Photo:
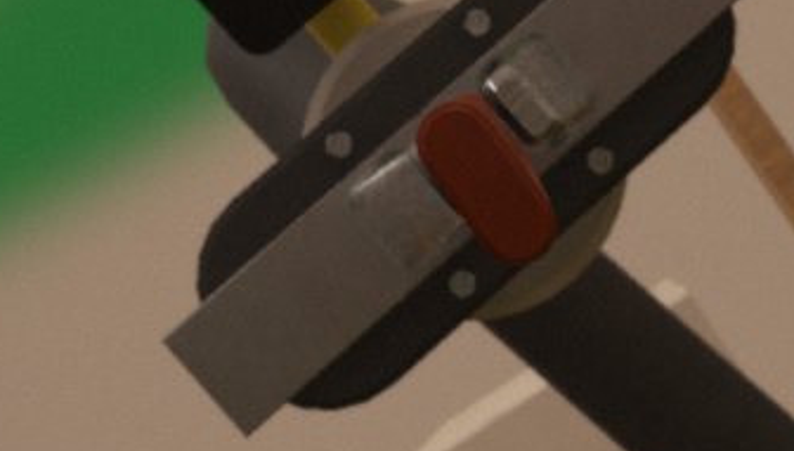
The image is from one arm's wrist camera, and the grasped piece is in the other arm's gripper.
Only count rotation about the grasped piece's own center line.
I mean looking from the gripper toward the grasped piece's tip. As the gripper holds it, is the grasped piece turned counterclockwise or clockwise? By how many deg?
Counterclockwise, 5°

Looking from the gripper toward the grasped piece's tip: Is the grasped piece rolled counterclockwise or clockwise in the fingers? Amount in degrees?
Counterclockwise, 5°

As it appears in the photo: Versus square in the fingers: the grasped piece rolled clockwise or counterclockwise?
Clockwise
